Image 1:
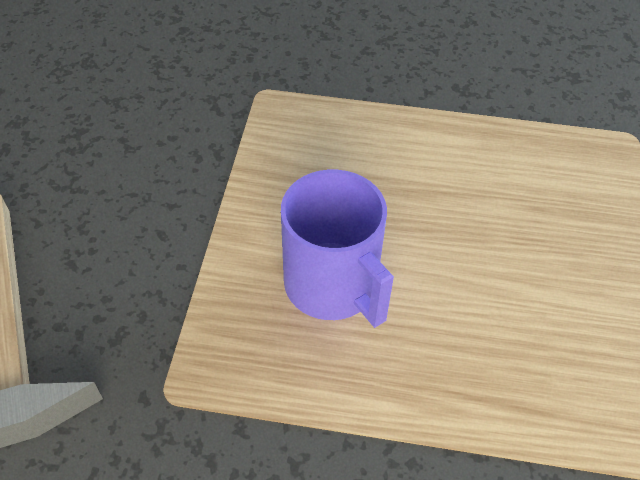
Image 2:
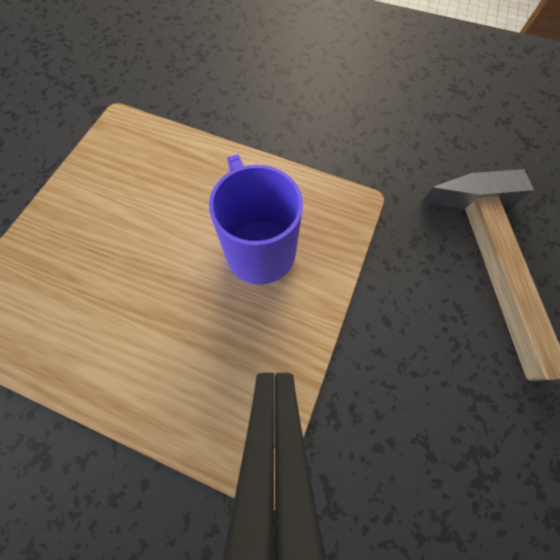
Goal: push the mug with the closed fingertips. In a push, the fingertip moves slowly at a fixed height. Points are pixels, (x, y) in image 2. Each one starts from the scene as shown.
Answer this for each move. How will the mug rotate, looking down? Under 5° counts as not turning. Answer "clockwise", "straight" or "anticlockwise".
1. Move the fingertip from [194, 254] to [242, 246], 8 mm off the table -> straight
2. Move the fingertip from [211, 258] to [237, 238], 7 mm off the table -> clockwise
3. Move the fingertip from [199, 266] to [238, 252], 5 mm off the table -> straight
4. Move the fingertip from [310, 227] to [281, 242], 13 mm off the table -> clockwise
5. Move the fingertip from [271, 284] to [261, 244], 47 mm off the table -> straight
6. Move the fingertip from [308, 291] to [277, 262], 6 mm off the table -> straight
